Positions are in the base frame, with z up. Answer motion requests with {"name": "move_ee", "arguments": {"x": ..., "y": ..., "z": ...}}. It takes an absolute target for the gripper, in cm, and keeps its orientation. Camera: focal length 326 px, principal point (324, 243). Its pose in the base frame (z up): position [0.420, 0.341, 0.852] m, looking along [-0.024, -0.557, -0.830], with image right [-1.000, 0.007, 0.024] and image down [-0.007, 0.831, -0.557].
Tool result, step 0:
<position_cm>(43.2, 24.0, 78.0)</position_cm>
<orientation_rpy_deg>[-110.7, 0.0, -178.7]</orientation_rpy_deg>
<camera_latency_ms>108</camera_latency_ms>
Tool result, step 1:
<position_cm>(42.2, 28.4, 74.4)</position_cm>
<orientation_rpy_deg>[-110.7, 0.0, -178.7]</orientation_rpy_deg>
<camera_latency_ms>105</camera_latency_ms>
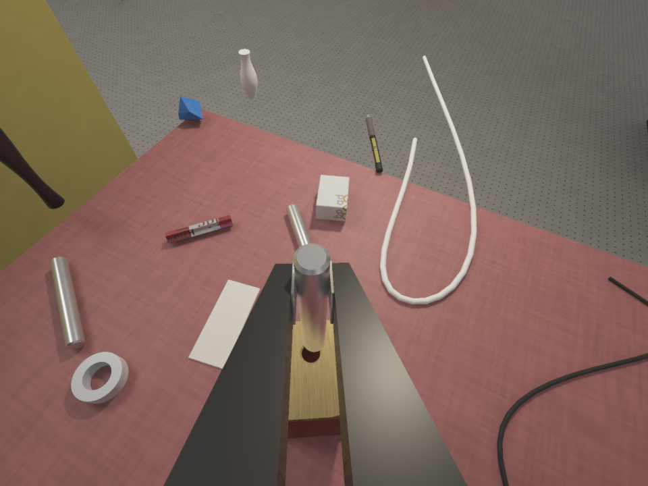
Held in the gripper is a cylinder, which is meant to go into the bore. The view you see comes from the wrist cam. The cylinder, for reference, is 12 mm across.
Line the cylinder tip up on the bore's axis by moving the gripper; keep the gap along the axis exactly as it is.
{"name": "move_ee", "arguments": {"x": 42.4, "y": 27.8, "z": 74.4}}
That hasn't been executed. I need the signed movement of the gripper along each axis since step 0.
(-1.0, 4.4, -3.6)
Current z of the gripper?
74.4 cm
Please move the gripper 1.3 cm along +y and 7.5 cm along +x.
{"name": "move_ee", "arguments": {"x": 49.7, "y": 29.7, "z": 74.4}}
